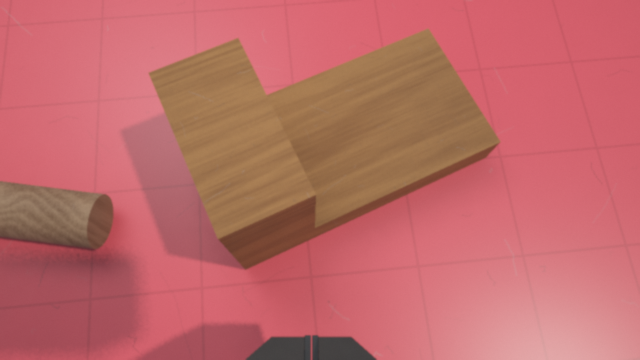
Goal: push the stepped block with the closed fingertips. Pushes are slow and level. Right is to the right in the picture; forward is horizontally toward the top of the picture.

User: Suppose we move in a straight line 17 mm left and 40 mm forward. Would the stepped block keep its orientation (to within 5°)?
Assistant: No

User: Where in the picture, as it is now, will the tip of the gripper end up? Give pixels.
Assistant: (240, 174)

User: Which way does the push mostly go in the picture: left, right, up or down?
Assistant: up

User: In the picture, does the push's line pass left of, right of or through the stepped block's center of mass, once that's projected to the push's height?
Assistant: Left of it

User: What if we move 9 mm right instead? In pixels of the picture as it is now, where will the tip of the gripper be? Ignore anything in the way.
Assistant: (355, 351)

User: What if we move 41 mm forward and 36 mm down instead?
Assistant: (312, 209)
